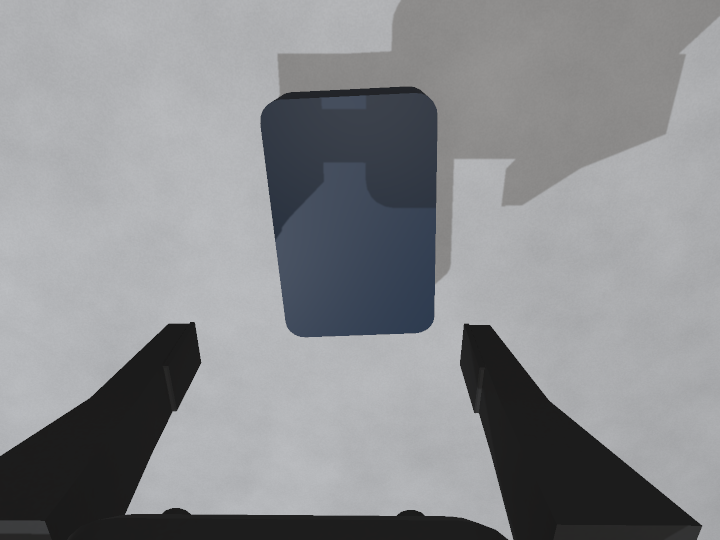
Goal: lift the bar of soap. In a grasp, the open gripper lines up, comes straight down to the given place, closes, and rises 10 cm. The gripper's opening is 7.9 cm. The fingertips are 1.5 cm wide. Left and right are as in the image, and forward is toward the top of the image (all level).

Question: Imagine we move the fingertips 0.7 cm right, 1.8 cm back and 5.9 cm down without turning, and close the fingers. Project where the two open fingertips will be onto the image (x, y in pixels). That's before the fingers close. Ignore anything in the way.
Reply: (264, 301) and (450, 302)

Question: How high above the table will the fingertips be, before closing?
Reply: 0.9 cm

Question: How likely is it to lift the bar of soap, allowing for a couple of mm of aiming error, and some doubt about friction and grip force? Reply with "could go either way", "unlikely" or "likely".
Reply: likely

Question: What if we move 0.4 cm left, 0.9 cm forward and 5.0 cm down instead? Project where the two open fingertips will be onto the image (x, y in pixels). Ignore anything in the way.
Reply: (223, 252) and (429, 253)

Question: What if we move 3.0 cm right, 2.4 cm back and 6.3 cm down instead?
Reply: (319, 311) and (500, 312)
